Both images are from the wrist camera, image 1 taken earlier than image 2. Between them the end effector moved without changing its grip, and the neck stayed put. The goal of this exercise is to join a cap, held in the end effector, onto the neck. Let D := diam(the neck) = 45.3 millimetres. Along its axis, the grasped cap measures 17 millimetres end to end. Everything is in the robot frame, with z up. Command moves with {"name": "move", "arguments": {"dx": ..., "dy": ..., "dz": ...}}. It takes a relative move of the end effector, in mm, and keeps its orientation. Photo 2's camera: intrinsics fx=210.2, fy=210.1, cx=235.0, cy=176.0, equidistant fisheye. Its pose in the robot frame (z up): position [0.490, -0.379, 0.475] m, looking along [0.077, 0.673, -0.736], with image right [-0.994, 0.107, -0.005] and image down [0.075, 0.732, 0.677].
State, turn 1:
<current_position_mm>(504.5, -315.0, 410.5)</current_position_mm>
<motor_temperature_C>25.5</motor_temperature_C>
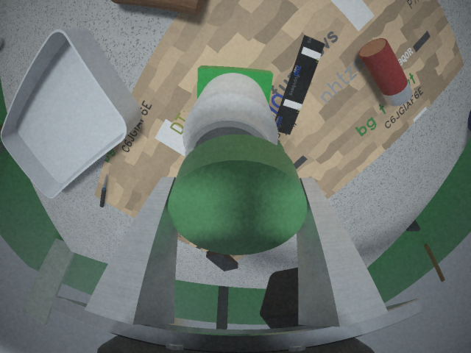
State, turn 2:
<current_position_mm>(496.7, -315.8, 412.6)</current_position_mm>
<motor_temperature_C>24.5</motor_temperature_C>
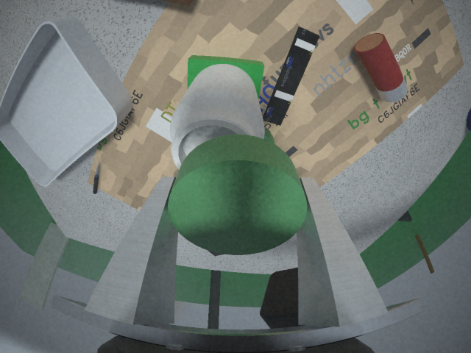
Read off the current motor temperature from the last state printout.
24.5 C

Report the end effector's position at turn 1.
(504.5, -315.0, 410.5)
